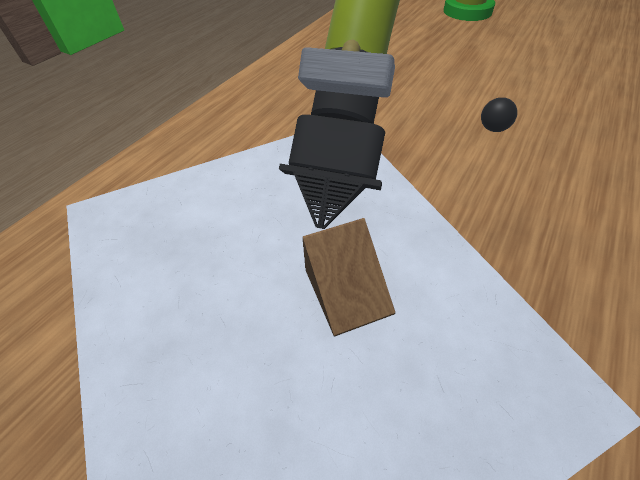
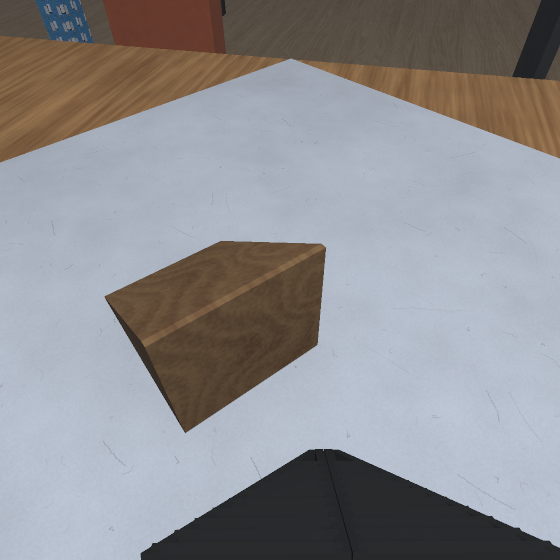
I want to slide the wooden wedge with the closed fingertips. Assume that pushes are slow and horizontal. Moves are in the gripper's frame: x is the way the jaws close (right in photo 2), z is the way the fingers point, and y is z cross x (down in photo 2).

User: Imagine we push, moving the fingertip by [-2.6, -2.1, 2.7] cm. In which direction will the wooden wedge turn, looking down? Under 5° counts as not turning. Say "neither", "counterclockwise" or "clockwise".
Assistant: neither

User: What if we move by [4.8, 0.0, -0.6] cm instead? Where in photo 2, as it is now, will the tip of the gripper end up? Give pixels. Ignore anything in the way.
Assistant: [513, 469]
